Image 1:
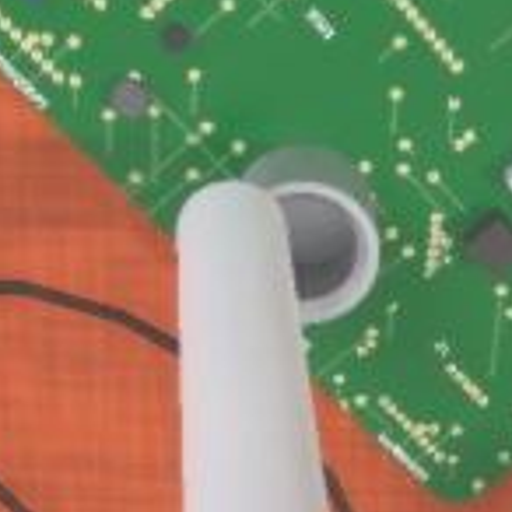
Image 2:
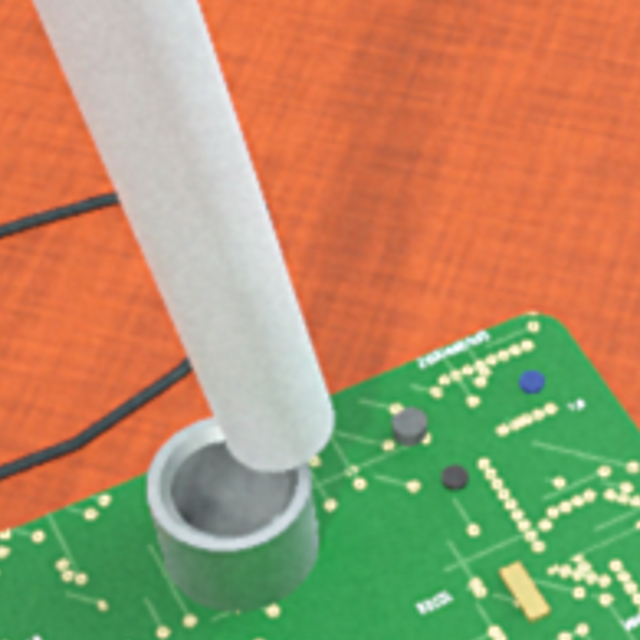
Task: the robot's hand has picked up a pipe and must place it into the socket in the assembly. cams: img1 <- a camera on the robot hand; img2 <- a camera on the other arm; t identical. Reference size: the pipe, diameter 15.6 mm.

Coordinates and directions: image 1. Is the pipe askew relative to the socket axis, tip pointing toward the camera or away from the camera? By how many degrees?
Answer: toward, 5°

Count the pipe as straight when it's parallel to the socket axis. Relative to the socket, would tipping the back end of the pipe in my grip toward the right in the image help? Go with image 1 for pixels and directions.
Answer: No

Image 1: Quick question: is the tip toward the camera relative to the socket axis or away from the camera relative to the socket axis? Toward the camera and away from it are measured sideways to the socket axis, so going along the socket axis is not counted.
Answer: toward

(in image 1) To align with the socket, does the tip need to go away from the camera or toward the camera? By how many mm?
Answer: away, 3.2 mm
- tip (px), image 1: (231, 230)
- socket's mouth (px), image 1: (302, 254)
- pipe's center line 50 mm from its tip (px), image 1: (249, 429)
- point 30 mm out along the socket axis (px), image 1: (300, 344)
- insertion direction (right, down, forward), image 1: [-0.05, -0.49, 0.87]
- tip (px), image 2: (278, 423)
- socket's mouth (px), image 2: (228, 481)
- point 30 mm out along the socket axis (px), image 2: (202, 343)
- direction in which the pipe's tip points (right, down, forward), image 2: [0.12, 0.45, 0.89]
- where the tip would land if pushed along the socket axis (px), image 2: (279, 428)
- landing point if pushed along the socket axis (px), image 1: (232, 227)

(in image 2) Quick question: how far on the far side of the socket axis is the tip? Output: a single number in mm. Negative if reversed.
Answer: 7.5

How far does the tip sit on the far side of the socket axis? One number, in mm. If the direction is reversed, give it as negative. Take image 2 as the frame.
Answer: 7.5
